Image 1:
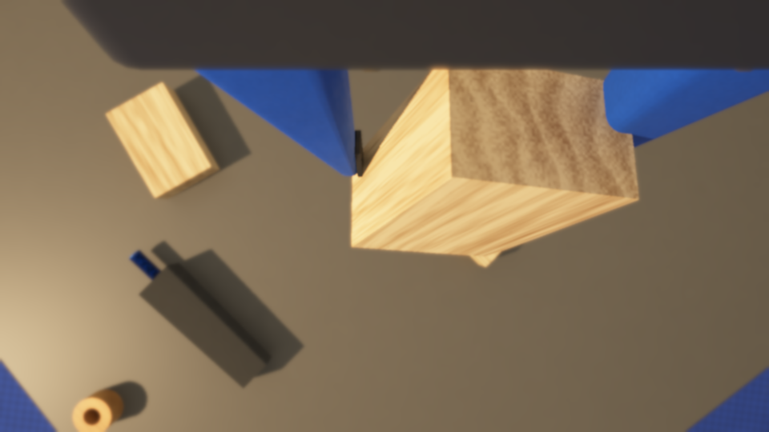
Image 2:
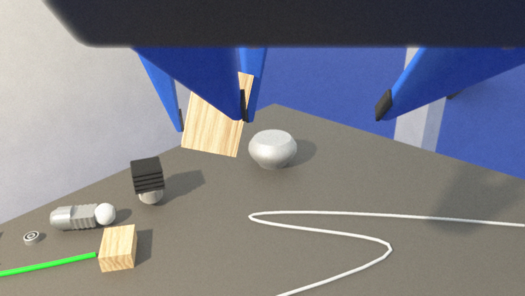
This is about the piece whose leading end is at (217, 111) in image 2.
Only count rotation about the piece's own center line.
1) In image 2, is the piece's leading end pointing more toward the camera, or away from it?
Toward
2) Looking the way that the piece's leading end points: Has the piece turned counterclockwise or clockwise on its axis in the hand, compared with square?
Counterclockwise
